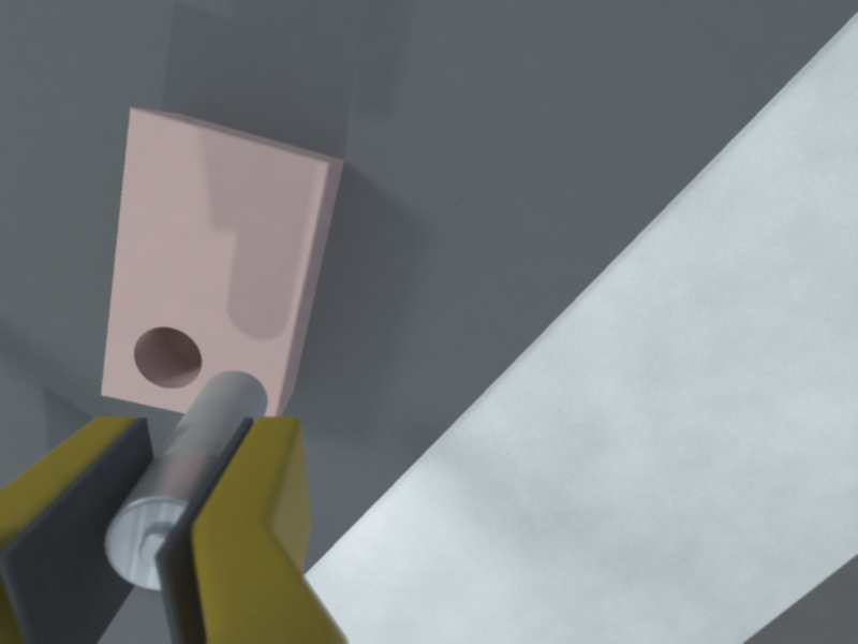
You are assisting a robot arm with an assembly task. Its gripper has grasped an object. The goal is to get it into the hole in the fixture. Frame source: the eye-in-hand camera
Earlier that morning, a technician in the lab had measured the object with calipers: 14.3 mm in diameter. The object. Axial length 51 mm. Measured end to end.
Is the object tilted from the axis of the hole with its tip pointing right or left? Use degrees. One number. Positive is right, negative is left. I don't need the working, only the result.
-7

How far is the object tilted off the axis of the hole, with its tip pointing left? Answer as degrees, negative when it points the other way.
+7

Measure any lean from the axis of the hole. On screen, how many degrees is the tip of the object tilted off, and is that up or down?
4°, down

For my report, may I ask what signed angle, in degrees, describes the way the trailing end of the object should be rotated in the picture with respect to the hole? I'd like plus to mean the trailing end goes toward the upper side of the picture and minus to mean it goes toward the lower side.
-4°

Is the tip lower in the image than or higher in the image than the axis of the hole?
lower

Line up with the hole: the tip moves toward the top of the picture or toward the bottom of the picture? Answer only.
up
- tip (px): (234, 400)
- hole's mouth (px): (168, 358)
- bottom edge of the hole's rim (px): (172, 388)
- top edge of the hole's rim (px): (162, 326)
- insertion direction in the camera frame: [-0.03, -0.31, 0.95]
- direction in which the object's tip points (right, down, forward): [-0.16, -0.24, 0.96]
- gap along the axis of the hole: 16 mm
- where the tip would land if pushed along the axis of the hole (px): (255, 371)
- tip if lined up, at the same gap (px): (136, 386)
